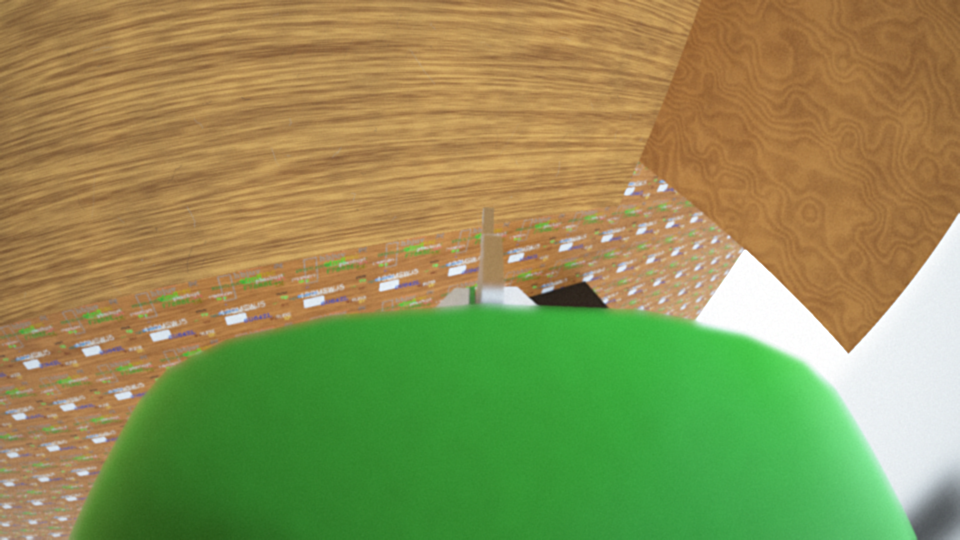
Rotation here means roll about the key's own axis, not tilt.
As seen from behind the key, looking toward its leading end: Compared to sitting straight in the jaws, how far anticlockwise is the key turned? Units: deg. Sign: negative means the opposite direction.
-7
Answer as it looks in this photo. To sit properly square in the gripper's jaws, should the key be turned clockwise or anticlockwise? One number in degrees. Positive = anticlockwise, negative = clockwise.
7
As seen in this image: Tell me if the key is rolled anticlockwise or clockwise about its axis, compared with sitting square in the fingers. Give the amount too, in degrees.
Clockwise, 7 deg
